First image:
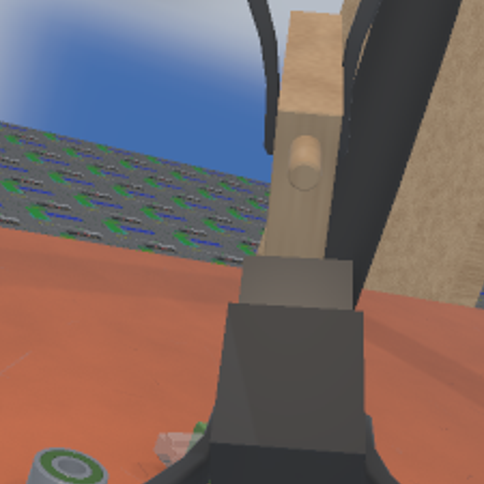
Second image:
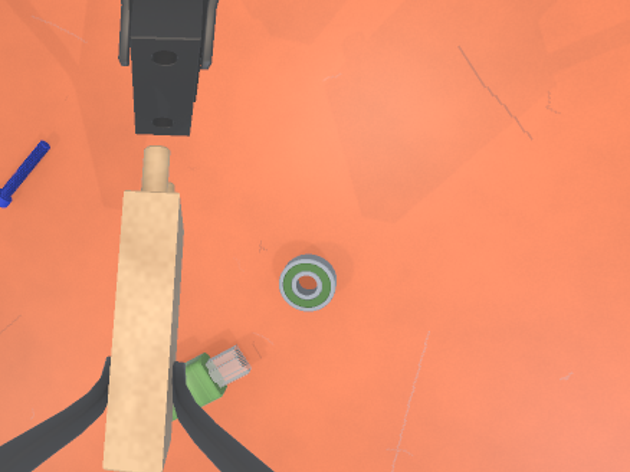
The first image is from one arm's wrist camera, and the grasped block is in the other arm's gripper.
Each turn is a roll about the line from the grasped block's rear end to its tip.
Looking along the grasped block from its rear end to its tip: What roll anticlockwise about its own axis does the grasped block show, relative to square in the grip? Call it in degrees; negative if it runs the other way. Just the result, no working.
3
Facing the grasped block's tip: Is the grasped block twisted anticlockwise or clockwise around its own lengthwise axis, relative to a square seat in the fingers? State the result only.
clockwise
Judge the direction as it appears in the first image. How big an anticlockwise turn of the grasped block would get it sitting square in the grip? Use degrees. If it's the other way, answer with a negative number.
3
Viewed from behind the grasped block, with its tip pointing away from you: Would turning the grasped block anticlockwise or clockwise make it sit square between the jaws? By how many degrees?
3° clockwise
